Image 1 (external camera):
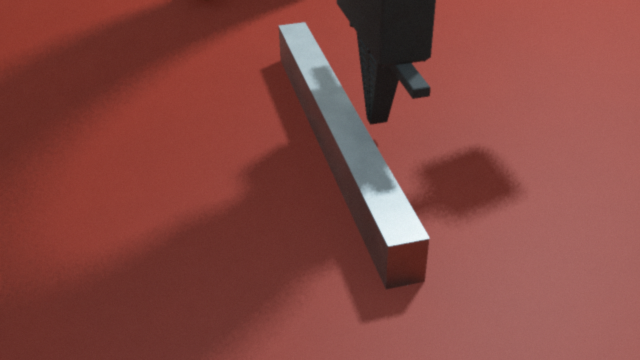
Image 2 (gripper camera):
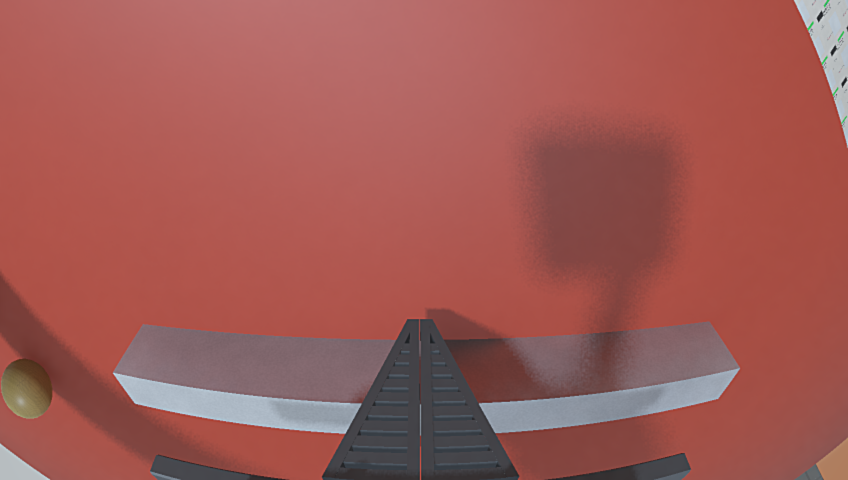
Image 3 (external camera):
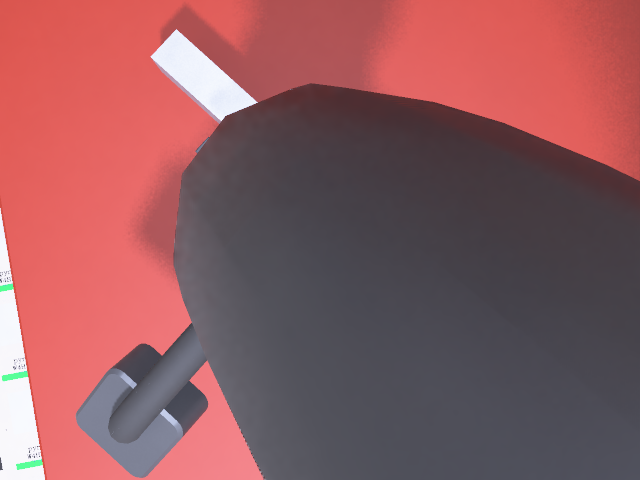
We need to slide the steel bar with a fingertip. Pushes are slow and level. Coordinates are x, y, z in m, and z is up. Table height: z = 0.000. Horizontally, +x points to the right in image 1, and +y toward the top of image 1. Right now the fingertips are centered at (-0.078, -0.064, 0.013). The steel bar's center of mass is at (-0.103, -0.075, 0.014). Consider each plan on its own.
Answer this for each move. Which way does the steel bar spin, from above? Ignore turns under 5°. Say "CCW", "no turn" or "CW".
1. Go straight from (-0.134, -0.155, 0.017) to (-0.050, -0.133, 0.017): CCW
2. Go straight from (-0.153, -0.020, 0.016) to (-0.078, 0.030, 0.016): CW
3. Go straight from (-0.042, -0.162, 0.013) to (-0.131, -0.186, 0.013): CW
